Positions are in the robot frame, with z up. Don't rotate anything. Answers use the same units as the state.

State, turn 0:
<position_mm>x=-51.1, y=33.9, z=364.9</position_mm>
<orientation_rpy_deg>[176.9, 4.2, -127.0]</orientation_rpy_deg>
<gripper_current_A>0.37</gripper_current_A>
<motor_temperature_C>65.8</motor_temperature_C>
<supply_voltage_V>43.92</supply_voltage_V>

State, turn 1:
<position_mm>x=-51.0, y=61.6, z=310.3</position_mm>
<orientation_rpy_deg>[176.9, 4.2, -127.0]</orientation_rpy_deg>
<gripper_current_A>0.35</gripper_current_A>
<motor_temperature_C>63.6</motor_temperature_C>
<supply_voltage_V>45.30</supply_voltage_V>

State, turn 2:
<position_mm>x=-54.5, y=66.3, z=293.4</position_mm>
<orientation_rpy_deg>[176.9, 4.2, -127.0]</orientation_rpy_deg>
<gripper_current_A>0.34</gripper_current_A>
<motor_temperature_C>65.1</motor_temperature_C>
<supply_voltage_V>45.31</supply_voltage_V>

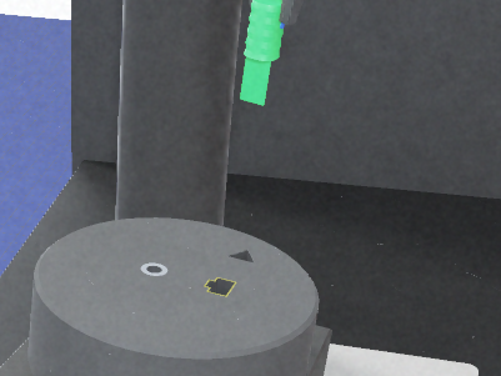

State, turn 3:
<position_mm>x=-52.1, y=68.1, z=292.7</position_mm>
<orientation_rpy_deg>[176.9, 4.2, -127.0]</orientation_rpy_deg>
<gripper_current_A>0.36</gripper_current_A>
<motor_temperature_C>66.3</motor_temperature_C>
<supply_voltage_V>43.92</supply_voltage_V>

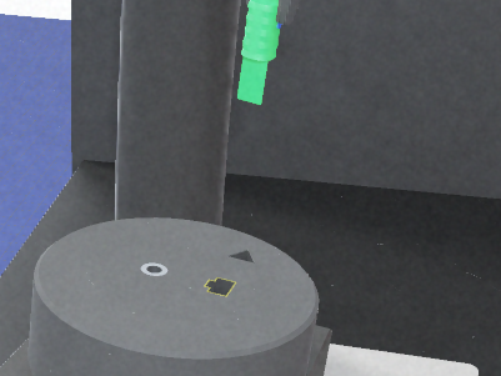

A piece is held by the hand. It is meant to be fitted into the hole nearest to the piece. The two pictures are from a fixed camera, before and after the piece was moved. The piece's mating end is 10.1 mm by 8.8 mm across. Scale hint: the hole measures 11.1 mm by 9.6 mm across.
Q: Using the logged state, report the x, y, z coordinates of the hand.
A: x=-52.1, y=68.1, z=292.7
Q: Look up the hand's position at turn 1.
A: x=-51.0, y=61.6, z=310.3
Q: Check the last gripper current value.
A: 0.36 A
